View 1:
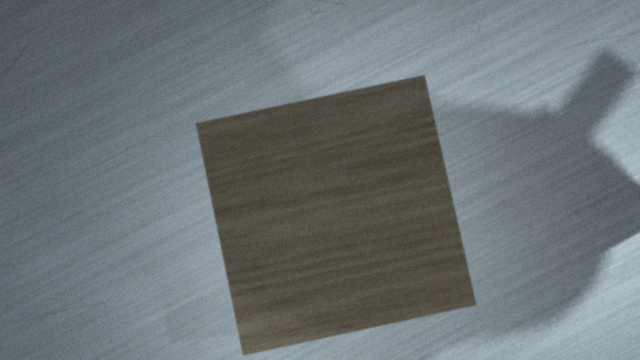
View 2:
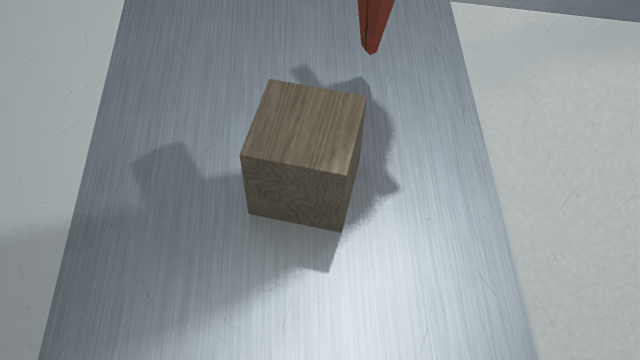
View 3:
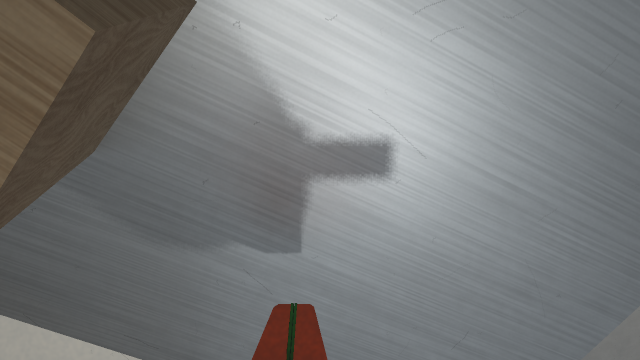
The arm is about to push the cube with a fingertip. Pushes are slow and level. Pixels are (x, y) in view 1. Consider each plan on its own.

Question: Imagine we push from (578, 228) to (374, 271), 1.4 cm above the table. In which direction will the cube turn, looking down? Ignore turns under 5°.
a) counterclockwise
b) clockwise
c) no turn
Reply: b

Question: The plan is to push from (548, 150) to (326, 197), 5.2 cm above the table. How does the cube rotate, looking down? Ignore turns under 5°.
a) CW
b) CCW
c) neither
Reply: b

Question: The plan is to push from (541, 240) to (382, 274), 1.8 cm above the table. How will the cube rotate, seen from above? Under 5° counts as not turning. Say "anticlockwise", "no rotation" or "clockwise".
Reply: clockwise
